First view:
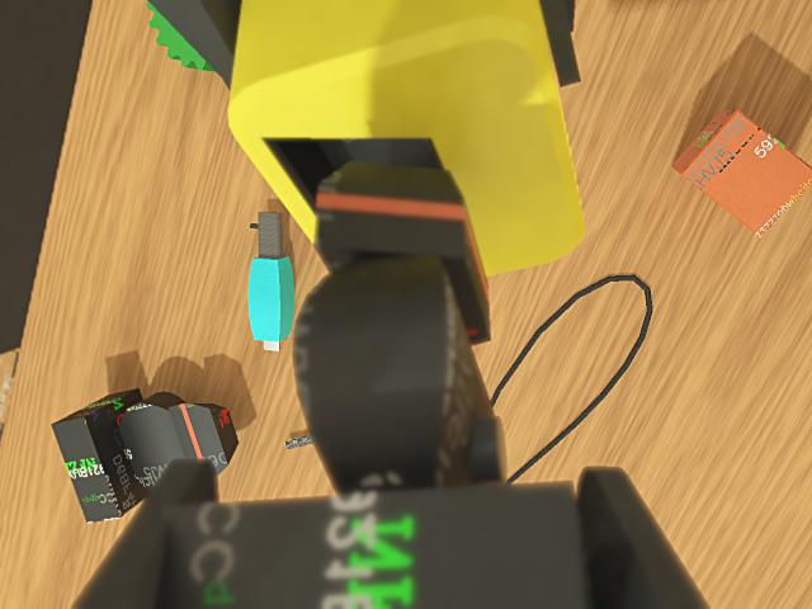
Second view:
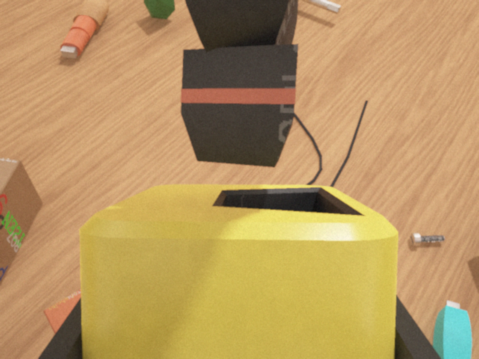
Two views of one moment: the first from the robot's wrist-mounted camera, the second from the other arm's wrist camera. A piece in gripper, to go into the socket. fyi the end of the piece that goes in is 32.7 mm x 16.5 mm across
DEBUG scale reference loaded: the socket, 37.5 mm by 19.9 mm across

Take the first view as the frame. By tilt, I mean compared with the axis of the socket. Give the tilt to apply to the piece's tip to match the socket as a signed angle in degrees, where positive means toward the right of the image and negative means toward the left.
-3°
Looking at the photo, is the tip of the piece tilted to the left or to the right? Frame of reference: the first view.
To the right.
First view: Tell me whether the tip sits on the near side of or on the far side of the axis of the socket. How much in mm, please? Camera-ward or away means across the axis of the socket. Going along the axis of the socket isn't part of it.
7.3 mm to the near side
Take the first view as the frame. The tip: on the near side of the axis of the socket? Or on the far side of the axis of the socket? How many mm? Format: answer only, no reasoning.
7.3 mm to the near side
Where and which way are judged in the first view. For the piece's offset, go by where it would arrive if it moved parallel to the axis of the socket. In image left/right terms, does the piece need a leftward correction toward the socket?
Yes
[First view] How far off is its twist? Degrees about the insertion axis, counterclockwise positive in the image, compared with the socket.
-5
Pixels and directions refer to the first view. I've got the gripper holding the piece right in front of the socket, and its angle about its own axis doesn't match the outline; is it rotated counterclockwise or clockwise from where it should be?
It's rotated 5° clockwise from where it should be.
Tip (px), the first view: x=417, y=211
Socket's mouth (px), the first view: x=386, y=208
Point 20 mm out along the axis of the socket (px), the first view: x=388, y=319
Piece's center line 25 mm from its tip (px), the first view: x=415, y=370
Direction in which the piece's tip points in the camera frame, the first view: [0.01, -0.85, 0.52]
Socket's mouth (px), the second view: x=277, y=197
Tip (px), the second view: x=241, y=161
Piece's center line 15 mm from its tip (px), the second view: x=245, y=71
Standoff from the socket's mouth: 6.8 mm
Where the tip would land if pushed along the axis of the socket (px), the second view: x=241, y=201
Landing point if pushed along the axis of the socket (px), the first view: x=415, y=174
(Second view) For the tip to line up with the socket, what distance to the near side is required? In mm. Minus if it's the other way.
-5.8
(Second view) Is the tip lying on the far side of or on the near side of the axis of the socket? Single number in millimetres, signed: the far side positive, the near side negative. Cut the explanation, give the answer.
-5.8
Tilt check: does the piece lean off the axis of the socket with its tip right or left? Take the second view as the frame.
Left
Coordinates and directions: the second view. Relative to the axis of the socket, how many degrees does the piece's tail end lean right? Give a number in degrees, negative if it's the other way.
3
